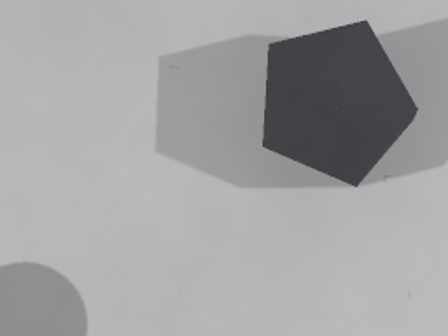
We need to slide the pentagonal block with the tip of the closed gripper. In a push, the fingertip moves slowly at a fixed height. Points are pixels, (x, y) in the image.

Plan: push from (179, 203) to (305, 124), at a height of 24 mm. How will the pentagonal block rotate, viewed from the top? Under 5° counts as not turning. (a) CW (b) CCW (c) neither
c
